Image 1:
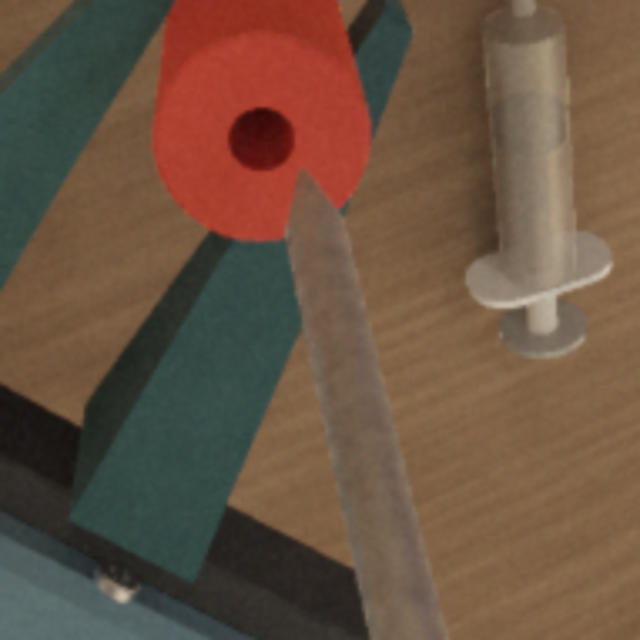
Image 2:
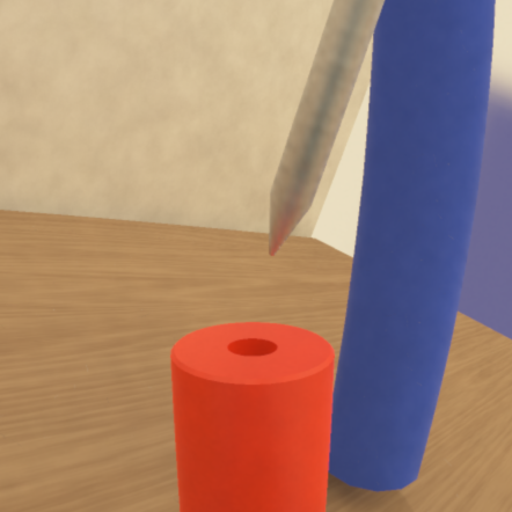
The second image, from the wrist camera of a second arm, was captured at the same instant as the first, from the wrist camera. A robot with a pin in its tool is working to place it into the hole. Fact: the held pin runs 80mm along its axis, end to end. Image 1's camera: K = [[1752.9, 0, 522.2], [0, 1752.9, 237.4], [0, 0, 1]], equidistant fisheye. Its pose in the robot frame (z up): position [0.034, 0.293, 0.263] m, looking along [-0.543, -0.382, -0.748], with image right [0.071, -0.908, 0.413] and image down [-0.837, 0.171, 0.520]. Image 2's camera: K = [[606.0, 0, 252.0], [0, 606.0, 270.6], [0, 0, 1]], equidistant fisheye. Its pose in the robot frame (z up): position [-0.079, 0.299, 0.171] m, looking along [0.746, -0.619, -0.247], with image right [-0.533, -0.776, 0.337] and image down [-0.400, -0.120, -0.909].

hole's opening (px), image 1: (261, 139)
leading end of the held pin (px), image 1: (302, 170)
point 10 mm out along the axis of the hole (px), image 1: (265, 181)
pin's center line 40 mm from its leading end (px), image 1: (404, 616)
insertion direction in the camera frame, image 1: [-0.16, -0.36, 0.92]
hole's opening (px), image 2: (252, 347)
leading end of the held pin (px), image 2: (271, 254)
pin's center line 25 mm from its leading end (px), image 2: (351, 22)
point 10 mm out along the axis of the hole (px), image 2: (252, 254)
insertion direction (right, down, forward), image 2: [0.00, 0.97, 0.24]
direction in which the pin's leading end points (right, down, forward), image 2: [-0.28, 0.84, 0.47]
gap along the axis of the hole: 9.6 mm
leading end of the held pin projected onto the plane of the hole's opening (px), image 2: (270, 340)
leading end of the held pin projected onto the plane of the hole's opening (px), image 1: (296, 131)

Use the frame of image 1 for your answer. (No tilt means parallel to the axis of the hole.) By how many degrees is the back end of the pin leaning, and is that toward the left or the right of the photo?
4°, toward the right.

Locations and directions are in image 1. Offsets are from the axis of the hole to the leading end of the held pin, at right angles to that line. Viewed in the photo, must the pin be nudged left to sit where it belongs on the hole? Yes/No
Yes

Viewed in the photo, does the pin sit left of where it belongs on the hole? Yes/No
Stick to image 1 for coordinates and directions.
No

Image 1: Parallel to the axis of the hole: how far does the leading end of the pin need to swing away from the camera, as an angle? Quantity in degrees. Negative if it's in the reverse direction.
22

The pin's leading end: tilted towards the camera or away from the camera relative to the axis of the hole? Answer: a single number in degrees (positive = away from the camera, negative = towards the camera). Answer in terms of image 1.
-22

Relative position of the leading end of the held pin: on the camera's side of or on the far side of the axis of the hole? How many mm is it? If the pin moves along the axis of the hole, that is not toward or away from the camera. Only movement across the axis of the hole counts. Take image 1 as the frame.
camera's side, 0.3 mm

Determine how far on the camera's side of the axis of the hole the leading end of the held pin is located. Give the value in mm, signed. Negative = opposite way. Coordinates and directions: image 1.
0.3
